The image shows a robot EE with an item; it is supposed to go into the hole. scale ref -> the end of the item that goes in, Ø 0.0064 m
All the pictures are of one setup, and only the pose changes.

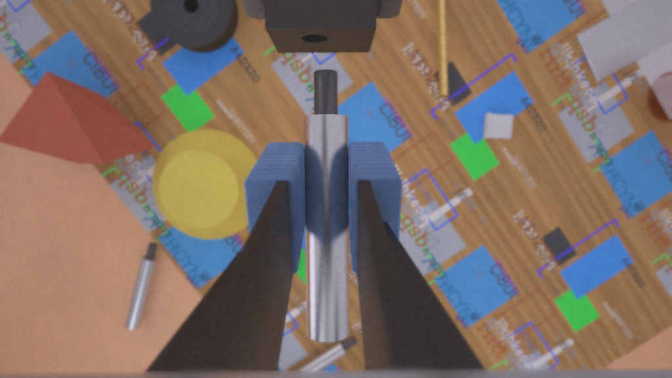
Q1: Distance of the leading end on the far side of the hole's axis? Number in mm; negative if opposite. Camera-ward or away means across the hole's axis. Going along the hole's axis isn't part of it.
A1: 1.9
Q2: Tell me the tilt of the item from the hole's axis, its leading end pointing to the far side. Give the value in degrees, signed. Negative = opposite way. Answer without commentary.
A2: 0
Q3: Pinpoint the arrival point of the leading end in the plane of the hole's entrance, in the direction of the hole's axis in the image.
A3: (325, 41)

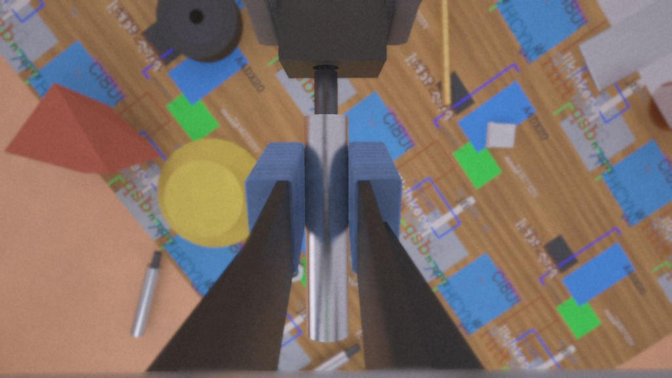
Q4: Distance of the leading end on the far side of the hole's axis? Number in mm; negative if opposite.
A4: 0.0
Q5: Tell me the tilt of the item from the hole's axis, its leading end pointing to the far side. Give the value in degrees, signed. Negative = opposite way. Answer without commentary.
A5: 0
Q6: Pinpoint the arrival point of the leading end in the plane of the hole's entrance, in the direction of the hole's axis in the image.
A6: (325, 68)

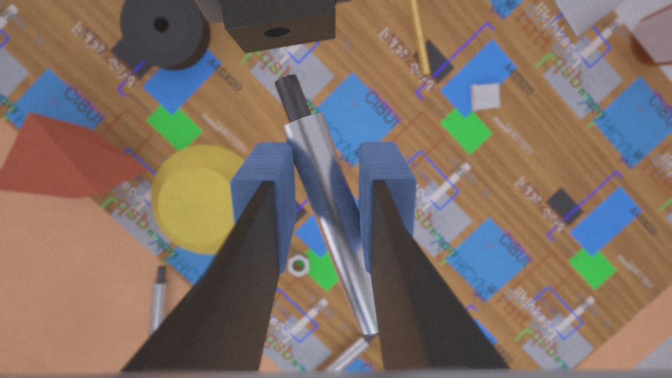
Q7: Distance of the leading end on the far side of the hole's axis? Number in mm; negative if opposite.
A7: 2.6
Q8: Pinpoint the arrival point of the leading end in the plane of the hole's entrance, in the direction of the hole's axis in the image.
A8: (278, 36)

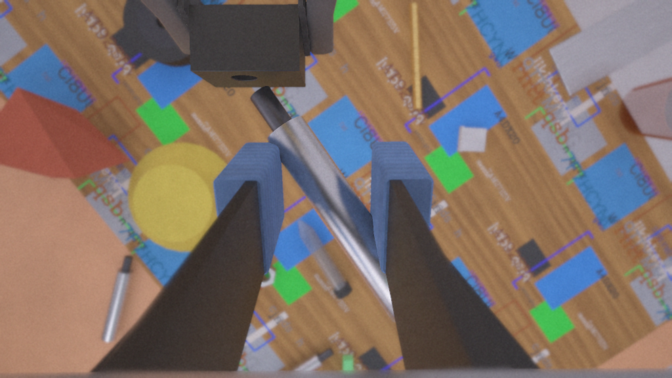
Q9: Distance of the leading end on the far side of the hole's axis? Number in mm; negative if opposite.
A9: 1.5
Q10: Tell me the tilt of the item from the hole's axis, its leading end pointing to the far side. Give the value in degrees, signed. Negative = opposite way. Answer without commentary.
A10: 11
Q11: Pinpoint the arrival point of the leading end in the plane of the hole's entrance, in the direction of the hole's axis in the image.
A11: (259, 80)

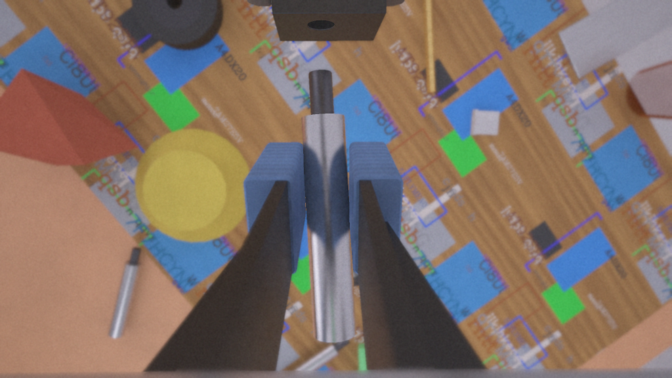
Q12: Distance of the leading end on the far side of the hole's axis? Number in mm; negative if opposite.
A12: 5.7
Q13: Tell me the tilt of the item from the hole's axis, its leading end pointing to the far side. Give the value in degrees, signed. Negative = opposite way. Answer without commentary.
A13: 1
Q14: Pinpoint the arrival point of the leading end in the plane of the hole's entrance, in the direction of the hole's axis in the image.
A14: (319, 33)
